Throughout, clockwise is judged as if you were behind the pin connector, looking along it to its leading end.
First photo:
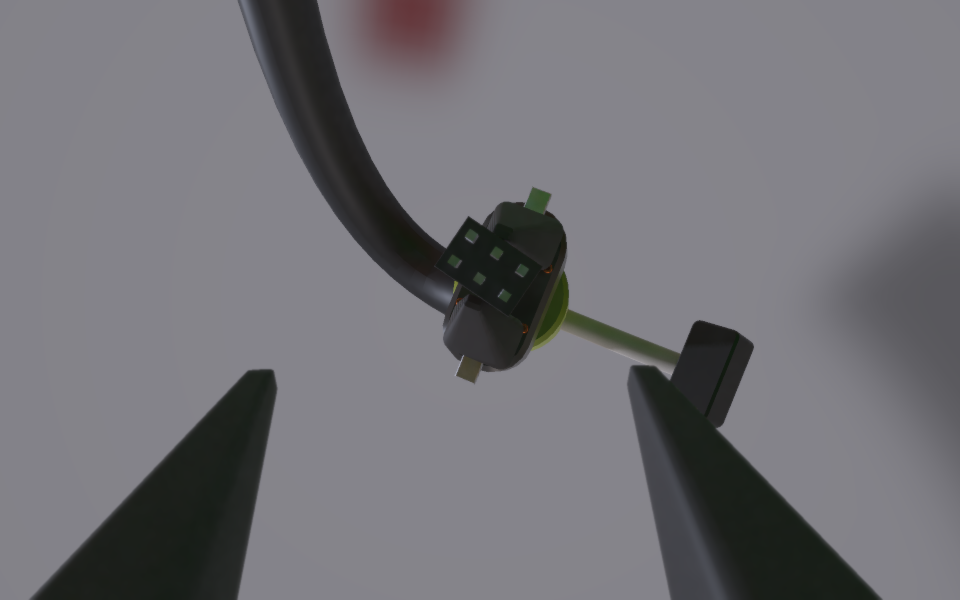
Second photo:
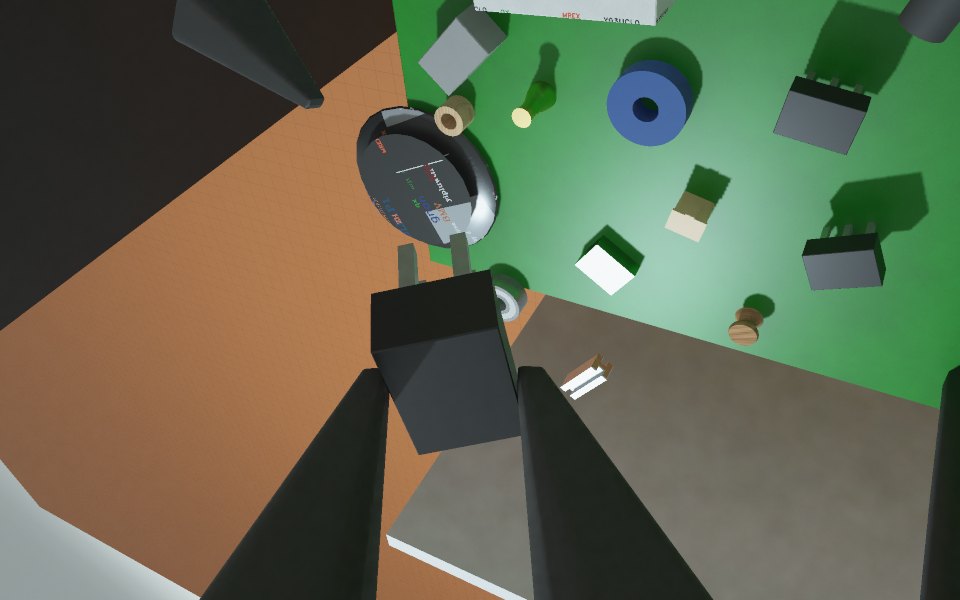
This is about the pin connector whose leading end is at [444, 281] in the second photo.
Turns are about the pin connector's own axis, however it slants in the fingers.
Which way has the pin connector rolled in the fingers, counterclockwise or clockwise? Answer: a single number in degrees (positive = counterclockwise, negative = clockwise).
+12

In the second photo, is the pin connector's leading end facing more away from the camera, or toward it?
away

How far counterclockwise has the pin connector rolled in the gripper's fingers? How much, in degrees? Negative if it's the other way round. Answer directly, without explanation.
+12
